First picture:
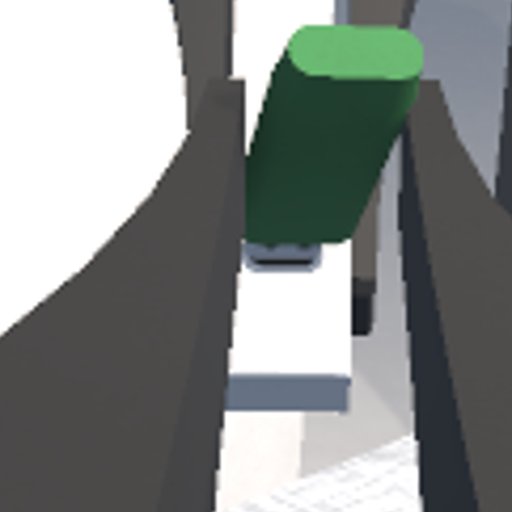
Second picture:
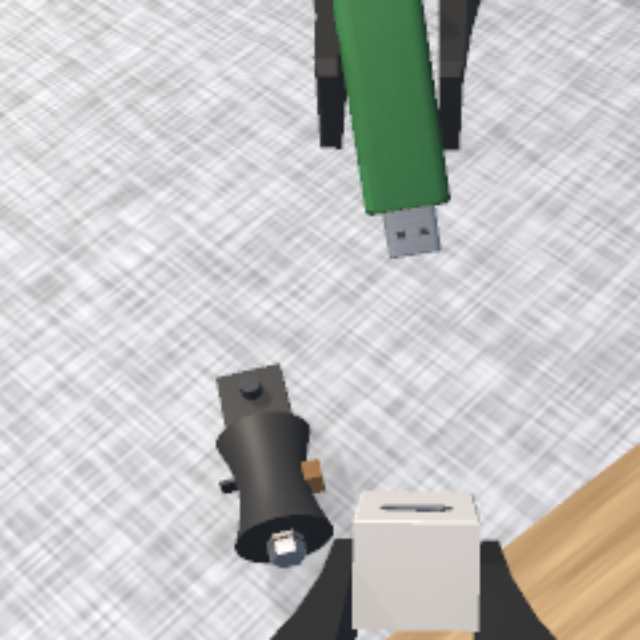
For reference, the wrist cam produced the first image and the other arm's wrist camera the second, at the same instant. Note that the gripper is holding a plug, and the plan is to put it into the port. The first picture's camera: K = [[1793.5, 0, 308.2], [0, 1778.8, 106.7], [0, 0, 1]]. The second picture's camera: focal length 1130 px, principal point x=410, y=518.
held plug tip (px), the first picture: x=282, y=248
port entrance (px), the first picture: x=282, y=254
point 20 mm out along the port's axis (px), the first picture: x=279, y=193
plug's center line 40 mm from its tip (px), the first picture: x=350, y=66
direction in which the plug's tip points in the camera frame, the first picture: [-0.17, 0.48, 0.86]
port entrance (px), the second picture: x=416, y=508
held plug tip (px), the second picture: x=415, y=255
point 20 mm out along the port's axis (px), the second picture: x=418, y=374
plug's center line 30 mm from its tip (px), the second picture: x=385, y=53
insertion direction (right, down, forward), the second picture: [-0.01, 0.98, 0.18]
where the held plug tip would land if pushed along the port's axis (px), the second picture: x=411, y=493
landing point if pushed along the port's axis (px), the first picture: x=286, y=358
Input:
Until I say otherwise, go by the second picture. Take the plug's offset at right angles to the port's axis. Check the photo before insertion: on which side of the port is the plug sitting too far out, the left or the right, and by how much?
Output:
The left, 1 mm
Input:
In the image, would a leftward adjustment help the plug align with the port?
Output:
No
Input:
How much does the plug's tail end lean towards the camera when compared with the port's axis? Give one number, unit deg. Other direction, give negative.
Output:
3
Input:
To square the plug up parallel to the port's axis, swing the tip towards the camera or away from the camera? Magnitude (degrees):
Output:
towards, 3 deg
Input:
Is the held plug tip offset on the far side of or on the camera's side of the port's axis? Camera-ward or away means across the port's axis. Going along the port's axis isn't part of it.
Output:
far side
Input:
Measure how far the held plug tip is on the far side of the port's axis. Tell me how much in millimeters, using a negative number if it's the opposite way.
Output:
14
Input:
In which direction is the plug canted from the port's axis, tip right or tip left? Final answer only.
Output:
right
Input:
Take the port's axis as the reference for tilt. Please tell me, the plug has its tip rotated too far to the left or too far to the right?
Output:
Too far to the right.
